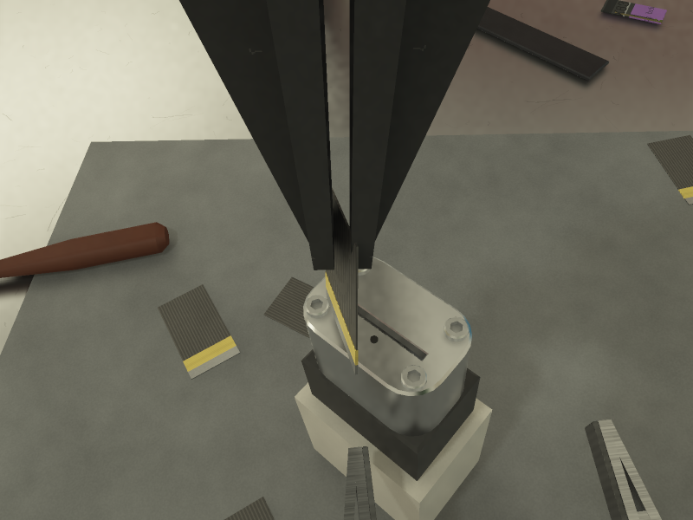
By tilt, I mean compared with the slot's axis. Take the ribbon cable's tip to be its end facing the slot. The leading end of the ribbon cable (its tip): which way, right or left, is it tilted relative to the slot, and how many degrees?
Left, 5°
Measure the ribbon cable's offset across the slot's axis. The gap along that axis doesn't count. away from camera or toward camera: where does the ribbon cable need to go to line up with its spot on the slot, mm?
away from camera, 3.4 mm
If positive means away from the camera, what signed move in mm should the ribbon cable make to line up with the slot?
+3.4 mm
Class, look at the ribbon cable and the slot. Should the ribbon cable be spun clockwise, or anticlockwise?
anticlockwise
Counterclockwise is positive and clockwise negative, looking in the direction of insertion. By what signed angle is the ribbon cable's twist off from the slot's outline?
-31°
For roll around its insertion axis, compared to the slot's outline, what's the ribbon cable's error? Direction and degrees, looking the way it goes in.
Clockwise 31°
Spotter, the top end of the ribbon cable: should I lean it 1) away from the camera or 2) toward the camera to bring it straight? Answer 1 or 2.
2
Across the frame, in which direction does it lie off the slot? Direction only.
left
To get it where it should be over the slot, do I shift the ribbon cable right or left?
right
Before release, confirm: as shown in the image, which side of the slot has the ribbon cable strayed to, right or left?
Left
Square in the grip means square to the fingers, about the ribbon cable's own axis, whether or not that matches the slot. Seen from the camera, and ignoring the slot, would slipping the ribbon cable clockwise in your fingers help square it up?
Yes
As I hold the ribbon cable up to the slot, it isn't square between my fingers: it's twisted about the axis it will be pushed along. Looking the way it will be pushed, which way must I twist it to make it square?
Clockwise
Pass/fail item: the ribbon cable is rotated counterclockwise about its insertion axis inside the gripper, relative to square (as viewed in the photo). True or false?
True
